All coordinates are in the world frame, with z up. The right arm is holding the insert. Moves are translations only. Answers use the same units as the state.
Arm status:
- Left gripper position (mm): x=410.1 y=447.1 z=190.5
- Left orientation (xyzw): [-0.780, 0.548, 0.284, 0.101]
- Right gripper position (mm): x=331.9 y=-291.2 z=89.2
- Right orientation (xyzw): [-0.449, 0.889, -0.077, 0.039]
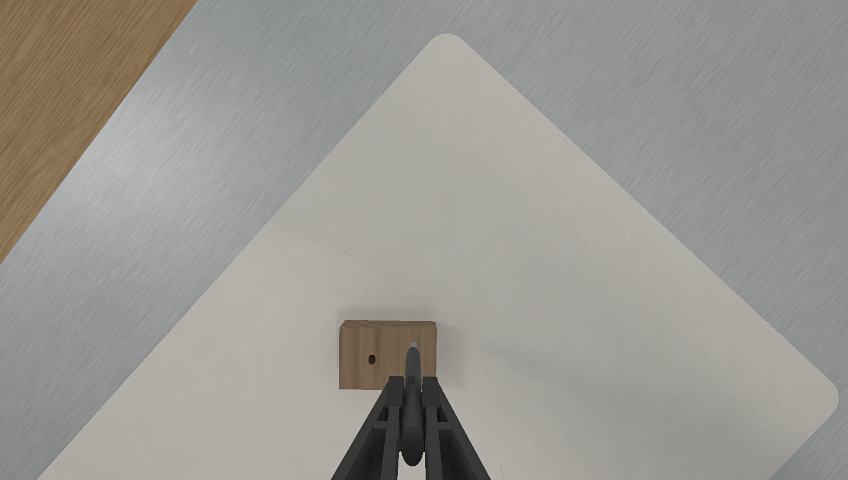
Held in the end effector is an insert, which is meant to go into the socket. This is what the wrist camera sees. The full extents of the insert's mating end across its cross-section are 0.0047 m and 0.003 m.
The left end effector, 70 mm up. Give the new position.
x=410.1 y=447.1 z=260.5
